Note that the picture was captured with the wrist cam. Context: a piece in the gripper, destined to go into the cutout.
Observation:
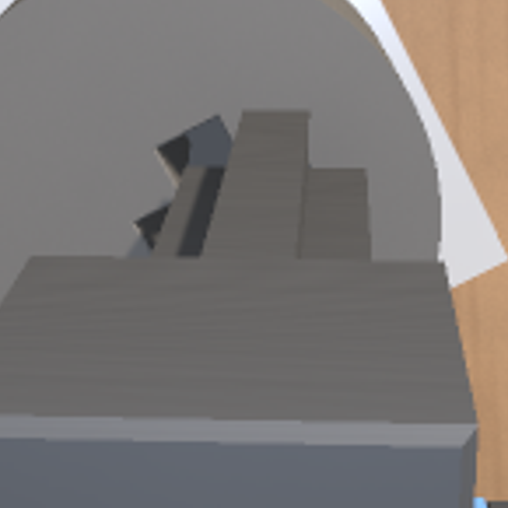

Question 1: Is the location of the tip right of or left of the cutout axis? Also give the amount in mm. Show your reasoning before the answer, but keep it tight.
Tip at (275, 198), cutout at (230, 211)
Gap along the axis ≈ 3.3 mm
Pushed straight in, it lands at (275, 192)
Its miss has a component of 45.8 px right
Scale that way ≈ 7.63 px/mm
Offset = 45.8 / 7.63 = 6.0 mm
Answer: Right, 6.0 mm
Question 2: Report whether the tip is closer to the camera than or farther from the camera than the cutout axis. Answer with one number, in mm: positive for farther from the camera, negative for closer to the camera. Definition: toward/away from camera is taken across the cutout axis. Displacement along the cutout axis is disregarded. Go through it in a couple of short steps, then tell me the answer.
Tip at (275, 198), cutout at (230, 211)
Gap along the axis ≈ 3.3 mm
Pushed straight in, it lands at (275, 192)
Its miss has a component of 17.6 px closer to the camera
Scale that way ≈ 7.38 px/mm
Offset = 17.6 / 7.38 = 2.4 mm
Answer: -2.4
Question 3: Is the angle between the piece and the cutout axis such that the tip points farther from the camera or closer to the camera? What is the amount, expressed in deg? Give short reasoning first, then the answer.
If it were straight, the piece would be seen about 15° from end-on
It's seen about 16° from end-on
Its tail end leans 16 - 15 = 1° farther from the camera, so its tip points closer to the camera
Answer: Closer, 1 deg
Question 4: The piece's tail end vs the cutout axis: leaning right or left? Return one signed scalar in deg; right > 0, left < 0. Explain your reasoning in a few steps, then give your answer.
Tip at (275, 198)
50 mm back along its center line: (254, 335)
If it were straight, that would be at (288, 332)
The difference has a component of 34.0 px left
At about 10.23 px/mm, that's 34.0 / 10.23 = 3.3 mm
Its tail end leans asin(3.3 / 50) = 4° that way, so its tip points right
Answer: -4
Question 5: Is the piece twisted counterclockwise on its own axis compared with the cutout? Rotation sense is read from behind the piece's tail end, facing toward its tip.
No
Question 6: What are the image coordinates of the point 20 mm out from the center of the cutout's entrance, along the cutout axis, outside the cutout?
(229, 256)
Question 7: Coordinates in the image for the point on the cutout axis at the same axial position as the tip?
(230, 218)
